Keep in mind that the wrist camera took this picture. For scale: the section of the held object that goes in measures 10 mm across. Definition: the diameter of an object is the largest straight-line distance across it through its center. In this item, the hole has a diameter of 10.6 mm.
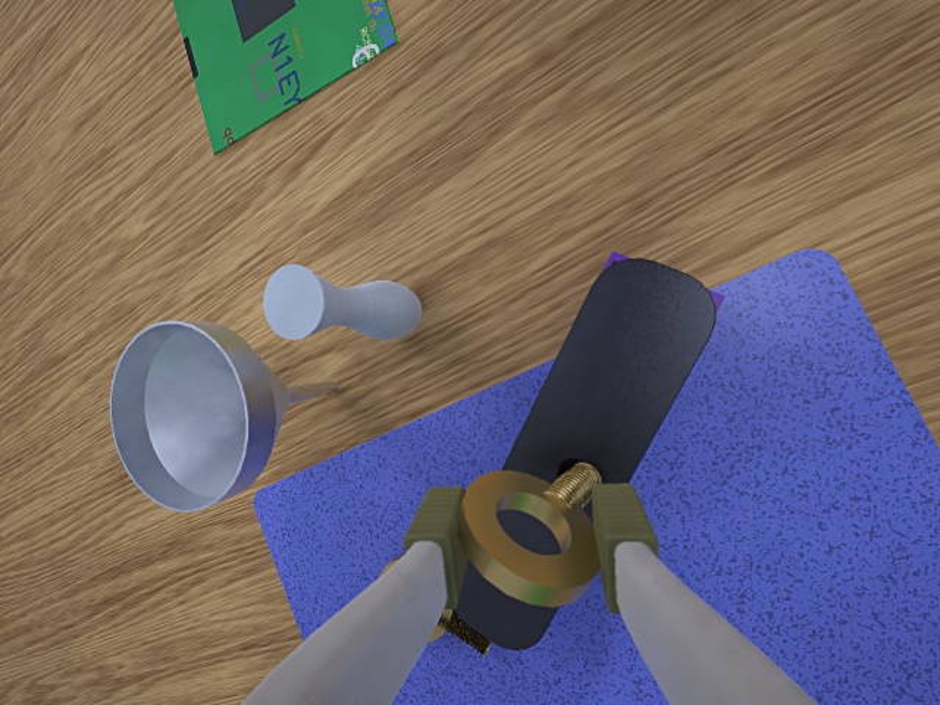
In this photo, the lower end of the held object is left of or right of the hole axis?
Right

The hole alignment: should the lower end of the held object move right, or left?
Left

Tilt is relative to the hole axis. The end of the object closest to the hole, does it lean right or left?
It leans right.

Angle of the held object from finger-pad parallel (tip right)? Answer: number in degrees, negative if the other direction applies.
28
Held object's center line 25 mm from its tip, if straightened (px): (576, 509)
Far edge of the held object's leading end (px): (582, 491)
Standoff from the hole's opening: 3.8 mm
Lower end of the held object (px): (585, 478)

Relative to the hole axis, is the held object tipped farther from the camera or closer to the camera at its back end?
Farther

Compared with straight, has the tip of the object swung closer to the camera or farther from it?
closer
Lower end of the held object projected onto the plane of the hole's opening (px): (587, 474)
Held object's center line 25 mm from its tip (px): (547, 513)
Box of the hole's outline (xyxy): [557, 459, 591, 493]
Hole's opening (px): (574, 476)

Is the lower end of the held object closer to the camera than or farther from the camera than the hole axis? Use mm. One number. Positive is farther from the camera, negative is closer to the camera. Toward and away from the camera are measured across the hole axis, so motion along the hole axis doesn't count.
-2.2

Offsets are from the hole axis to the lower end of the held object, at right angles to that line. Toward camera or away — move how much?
2.2 mm away from the camera.
